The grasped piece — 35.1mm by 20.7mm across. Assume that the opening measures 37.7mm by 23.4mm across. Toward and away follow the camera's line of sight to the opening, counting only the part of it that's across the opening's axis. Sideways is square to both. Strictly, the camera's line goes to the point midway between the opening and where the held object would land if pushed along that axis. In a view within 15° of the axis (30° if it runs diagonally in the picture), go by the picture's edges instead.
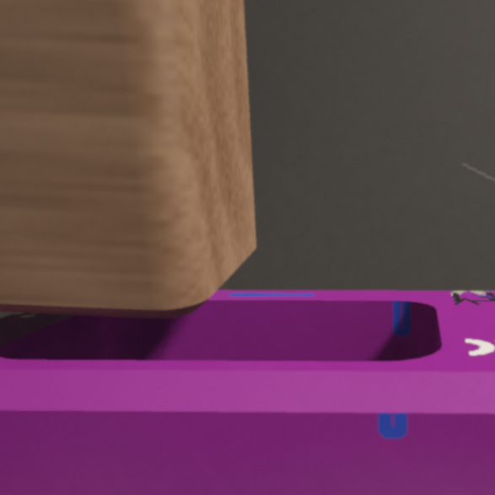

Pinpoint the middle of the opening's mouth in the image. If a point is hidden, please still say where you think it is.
(245, 324)
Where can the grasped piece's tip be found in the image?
(49, 274)
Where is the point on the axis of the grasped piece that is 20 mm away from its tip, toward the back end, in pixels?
(8, 43)
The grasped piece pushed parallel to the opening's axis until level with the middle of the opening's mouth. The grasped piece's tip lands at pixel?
(56, 327)
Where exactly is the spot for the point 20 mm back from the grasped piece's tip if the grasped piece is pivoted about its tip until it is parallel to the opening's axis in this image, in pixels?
(24, 48)
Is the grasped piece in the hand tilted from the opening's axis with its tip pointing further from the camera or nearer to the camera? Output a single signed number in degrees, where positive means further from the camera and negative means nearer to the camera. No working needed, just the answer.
10
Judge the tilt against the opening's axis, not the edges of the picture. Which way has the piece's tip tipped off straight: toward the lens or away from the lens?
Away from the lens, by 10°.
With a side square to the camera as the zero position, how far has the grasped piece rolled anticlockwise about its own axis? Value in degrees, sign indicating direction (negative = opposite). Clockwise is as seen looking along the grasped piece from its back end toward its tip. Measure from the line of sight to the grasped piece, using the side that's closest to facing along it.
-33
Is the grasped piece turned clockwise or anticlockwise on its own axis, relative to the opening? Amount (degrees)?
0°
